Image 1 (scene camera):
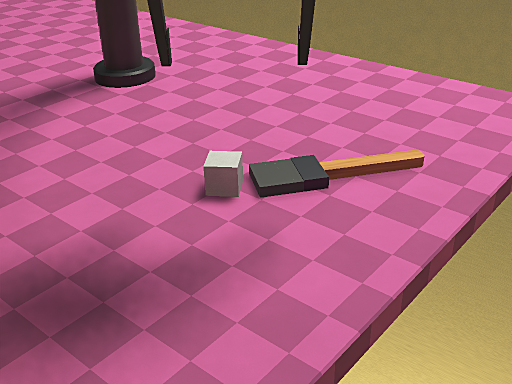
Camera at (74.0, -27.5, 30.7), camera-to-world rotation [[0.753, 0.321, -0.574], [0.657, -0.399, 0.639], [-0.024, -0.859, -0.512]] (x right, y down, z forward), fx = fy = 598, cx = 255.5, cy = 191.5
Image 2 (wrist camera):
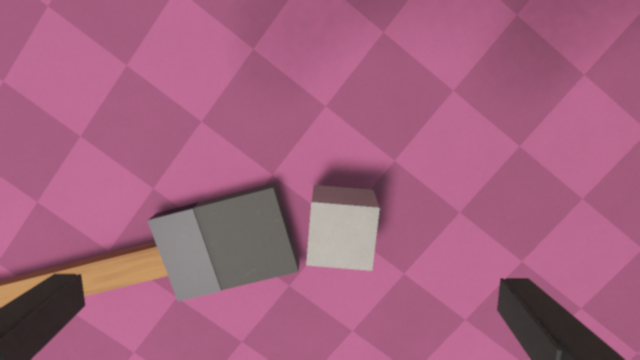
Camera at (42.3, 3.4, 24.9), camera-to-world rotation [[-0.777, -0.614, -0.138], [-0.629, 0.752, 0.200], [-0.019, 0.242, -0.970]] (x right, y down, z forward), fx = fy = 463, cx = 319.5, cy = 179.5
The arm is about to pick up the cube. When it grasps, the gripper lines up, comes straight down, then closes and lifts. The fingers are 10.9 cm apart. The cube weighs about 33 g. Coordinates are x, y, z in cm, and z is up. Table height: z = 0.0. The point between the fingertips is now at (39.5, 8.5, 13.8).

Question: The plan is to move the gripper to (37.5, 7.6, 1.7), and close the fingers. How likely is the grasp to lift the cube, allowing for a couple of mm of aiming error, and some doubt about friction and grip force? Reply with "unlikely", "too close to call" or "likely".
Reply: too close to call

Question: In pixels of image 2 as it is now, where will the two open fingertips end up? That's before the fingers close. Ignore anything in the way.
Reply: (244, 190) and (455, 191)

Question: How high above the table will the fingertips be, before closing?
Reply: 1.7 cm

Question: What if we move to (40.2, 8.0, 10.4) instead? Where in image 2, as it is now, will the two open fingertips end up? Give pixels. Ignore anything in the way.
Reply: (126, 218) and (455, 221)
